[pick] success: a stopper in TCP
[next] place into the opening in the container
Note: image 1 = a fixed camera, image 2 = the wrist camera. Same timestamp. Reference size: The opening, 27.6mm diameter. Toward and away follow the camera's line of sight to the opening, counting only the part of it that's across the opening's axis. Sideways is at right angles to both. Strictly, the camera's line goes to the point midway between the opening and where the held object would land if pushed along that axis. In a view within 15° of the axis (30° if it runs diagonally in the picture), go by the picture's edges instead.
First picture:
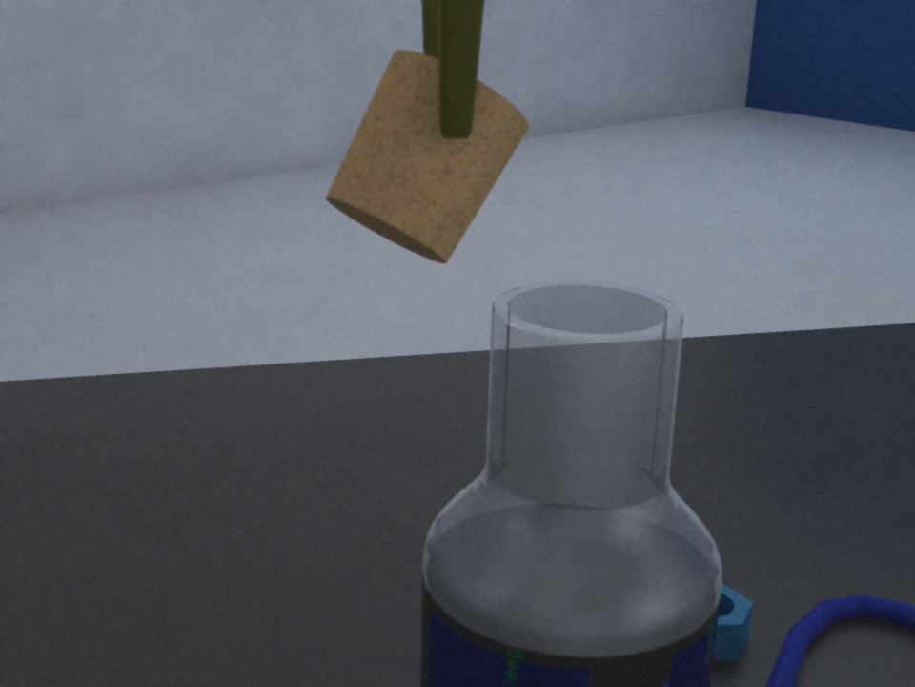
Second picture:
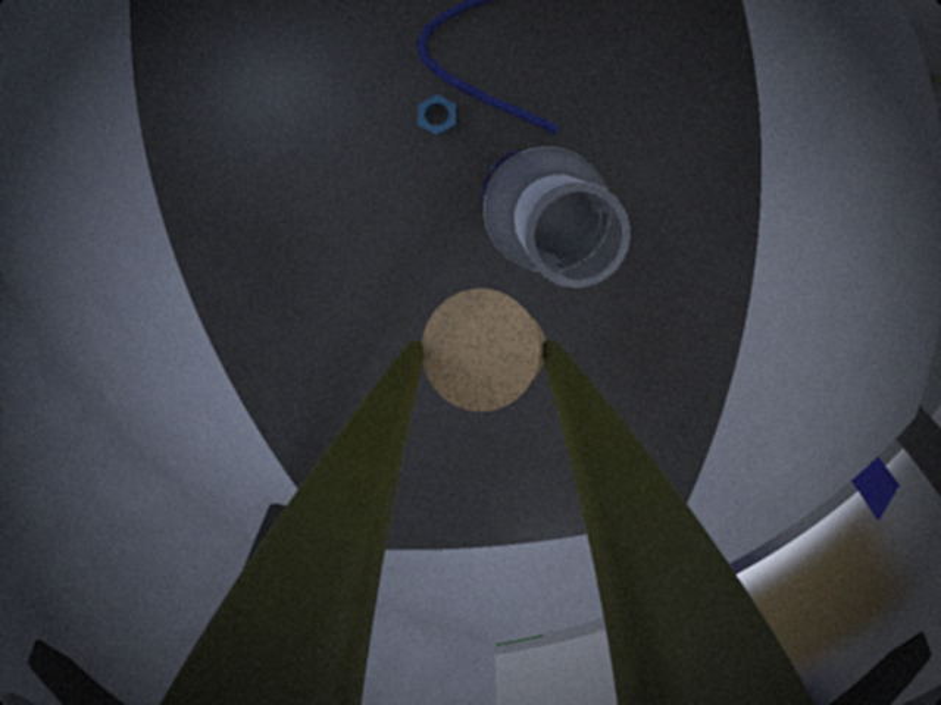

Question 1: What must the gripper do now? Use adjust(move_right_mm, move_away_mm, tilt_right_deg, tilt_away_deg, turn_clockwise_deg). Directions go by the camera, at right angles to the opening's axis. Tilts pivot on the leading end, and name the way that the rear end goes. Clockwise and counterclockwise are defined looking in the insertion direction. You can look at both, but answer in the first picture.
adjust(36.5, -17.4, -26, -23, 0)
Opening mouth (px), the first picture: (587, 308)
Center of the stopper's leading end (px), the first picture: (386, 231)
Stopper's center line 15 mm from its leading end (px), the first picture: (424, 160)
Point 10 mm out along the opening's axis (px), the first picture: (590, 252)
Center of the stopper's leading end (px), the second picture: (505, 348)
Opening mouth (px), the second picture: (579, 236)
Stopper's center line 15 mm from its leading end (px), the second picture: (493, 349)
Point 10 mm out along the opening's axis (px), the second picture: (589, 245)
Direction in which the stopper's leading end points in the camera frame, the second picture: [0.31, -0.02, 0.95]
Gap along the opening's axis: 8.1 mm
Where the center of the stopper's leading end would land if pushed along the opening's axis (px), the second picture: (503, 336)
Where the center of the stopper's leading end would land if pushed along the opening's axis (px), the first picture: (385, 273)
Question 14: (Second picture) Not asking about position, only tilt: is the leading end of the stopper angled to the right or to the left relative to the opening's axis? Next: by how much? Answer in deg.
Right, 3 deg
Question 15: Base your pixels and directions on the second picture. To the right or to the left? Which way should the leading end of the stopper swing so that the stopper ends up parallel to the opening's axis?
Left
